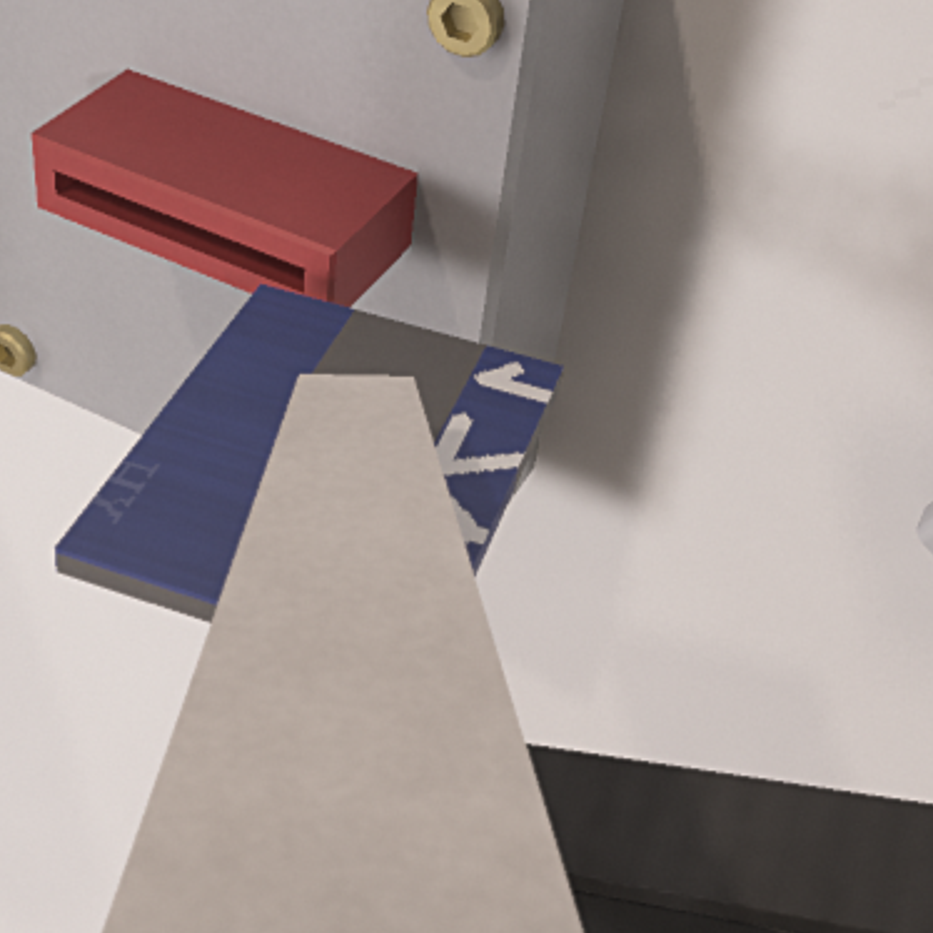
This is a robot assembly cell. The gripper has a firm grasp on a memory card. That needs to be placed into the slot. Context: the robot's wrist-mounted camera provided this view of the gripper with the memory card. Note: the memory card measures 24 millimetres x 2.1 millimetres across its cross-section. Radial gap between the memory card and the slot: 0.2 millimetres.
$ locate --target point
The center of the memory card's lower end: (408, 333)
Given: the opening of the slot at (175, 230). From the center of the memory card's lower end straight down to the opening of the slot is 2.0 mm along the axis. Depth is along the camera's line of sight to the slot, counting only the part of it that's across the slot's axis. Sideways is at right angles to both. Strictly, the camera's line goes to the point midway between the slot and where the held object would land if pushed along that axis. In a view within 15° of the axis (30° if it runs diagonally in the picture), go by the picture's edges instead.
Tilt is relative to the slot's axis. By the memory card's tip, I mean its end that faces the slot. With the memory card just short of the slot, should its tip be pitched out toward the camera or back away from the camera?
Out toward the camera
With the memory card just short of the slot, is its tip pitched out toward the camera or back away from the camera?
Back away from the camera
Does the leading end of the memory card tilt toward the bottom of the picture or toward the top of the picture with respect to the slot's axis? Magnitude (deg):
up, 6°
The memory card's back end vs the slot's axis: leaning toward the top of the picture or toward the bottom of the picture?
down
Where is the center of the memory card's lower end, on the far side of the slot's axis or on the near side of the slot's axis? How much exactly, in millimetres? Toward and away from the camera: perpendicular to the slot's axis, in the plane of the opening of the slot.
near side, 13.1 mm
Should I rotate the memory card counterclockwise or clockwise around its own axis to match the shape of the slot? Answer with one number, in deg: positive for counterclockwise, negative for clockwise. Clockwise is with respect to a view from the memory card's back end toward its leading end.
-1
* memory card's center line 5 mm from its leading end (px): (385, 370)
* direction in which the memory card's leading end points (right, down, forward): [0.34, -0.56, 0.75]
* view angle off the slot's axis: 48°
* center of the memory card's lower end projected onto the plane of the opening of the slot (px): (420, 320)
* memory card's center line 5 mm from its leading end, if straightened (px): (376, 369)
